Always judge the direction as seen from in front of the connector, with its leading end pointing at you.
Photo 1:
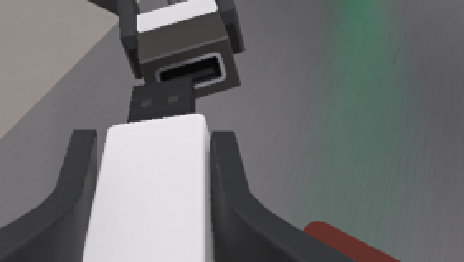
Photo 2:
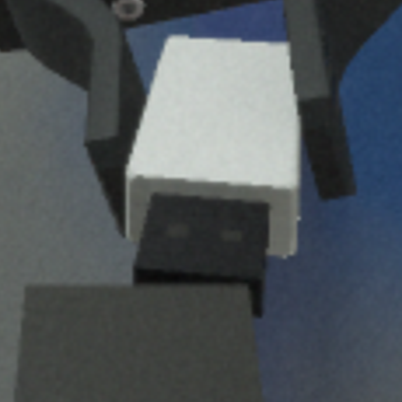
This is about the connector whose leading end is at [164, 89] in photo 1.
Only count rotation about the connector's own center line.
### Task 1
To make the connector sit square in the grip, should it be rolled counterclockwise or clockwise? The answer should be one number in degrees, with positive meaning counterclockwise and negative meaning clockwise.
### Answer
14

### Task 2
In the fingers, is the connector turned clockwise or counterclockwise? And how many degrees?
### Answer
14° clockwise
